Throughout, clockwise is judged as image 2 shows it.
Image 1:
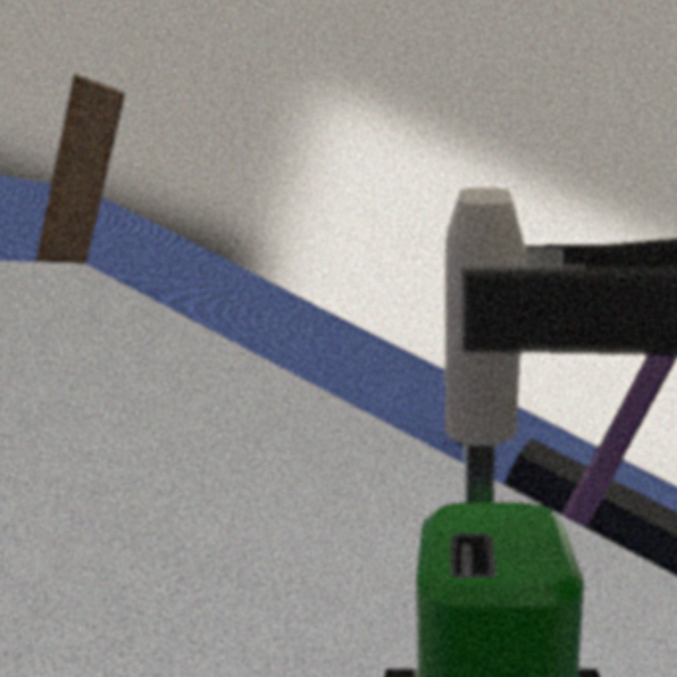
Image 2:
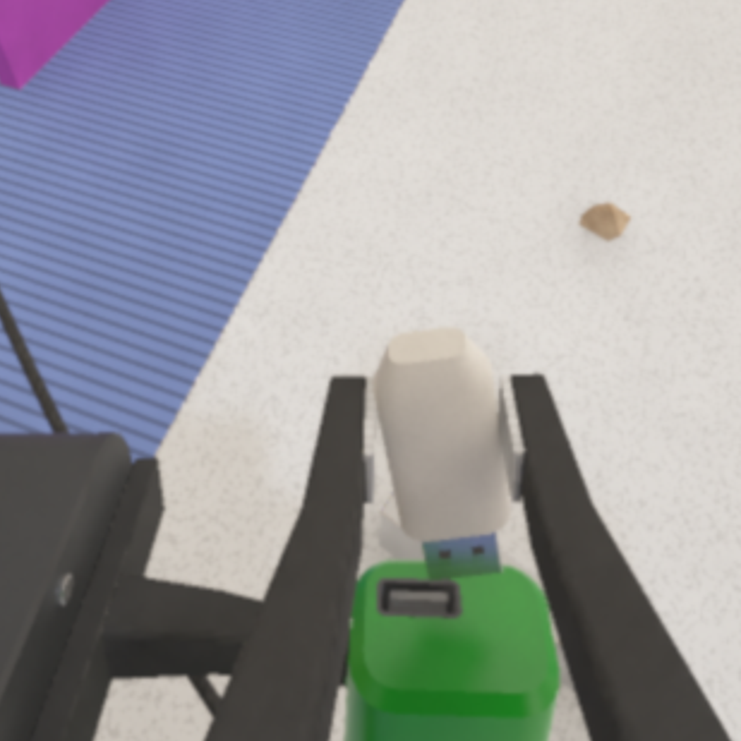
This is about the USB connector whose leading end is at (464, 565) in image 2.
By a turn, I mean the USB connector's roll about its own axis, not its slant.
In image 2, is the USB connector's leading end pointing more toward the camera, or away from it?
Away
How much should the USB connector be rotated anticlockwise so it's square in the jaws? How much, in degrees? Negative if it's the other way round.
0
